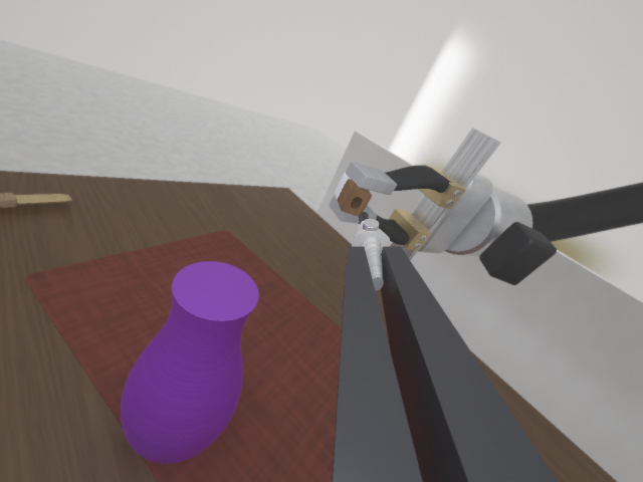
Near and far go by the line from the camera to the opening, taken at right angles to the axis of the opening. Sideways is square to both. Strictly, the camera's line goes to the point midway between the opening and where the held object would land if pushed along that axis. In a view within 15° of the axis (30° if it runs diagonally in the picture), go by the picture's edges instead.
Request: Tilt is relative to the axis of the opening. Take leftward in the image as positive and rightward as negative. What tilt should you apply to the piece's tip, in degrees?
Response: 8°
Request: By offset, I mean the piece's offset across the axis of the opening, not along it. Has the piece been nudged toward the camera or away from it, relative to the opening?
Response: Toward it
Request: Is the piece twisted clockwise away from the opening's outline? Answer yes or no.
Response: No
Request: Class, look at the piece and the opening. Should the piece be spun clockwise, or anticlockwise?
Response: clockwise
